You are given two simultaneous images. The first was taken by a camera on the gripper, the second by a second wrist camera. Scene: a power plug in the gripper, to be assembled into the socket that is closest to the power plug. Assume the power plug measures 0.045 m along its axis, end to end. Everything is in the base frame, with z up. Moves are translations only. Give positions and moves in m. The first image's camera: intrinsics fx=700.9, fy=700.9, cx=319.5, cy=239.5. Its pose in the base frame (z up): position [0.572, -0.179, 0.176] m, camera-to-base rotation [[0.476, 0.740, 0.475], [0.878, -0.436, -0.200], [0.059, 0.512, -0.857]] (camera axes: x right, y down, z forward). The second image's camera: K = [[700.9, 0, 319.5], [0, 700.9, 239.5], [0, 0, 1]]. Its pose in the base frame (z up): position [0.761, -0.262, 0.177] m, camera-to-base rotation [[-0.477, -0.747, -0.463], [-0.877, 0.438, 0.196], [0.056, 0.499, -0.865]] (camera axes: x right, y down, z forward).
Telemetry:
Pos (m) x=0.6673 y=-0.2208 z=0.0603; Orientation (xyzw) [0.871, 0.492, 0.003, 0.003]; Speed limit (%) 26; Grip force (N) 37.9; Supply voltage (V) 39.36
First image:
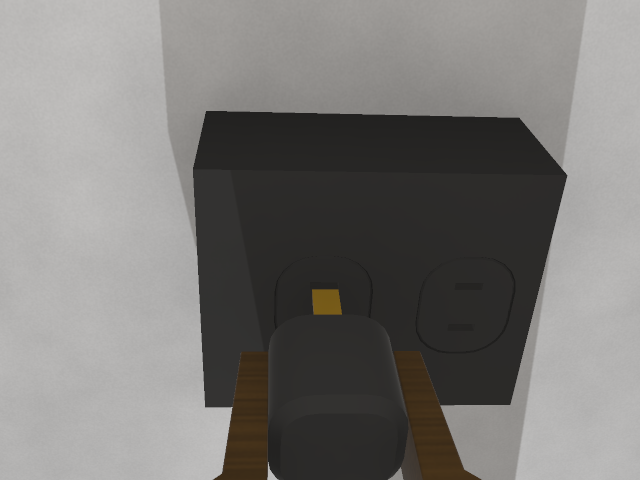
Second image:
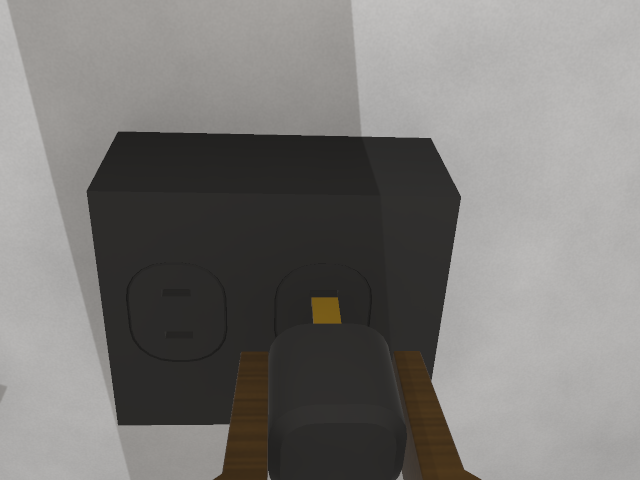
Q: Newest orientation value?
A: [0.871, 0.492, 0.003, 0.003]
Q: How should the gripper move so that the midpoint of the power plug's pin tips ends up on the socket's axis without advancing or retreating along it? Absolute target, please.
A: x=0.6673 y=-0.2208 z=0.0603
